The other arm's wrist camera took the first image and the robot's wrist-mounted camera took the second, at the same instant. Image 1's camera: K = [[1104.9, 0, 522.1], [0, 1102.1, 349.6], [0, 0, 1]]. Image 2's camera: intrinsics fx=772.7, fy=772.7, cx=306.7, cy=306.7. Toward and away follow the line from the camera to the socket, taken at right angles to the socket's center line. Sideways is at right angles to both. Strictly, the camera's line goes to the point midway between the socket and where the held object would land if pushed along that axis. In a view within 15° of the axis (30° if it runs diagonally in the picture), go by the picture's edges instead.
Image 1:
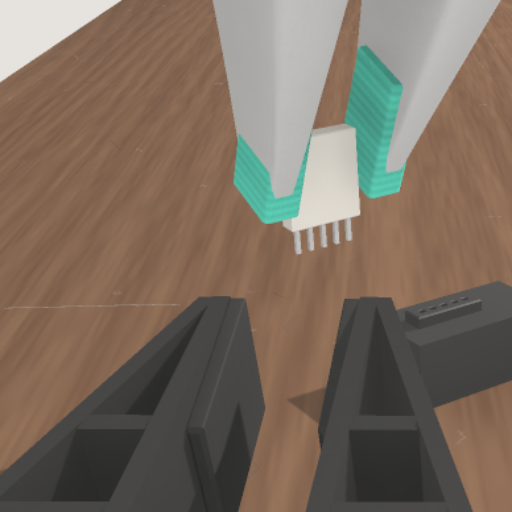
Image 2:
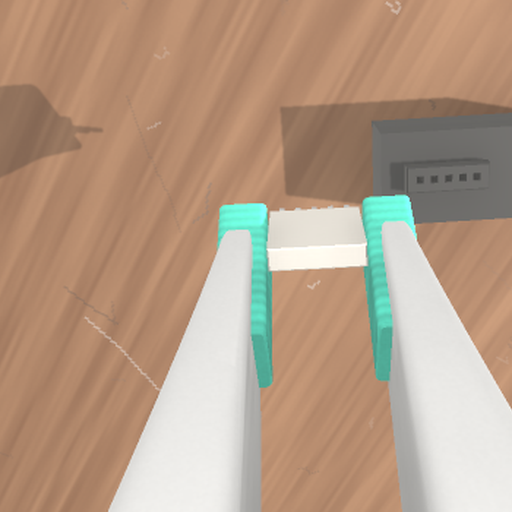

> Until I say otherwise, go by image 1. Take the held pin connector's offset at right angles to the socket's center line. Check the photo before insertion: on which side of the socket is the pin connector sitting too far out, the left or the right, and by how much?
The left, 29.6 mm

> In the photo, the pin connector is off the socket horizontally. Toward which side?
The left side

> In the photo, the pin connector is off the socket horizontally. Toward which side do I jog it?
The right side

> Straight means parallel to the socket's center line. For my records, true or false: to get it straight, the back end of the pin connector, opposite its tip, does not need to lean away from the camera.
False

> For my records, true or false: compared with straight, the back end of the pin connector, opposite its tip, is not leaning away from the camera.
True

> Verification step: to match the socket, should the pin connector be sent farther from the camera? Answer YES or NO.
YES

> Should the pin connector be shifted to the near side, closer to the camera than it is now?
No

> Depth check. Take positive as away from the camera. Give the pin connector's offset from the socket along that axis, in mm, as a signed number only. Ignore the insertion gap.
-17.3
